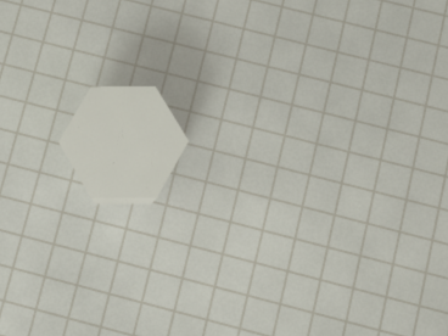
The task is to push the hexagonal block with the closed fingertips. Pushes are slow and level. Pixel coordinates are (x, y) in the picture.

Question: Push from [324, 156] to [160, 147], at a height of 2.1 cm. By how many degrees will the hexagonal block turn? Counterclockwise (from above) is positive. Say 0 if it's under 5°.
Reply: 0

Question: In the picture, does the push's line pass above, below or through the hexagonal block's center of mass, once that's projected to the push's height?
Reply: Through it

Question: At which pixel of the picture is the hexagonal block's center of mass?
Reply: [123, 149]

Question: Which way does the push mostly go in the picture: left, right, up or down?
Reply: left
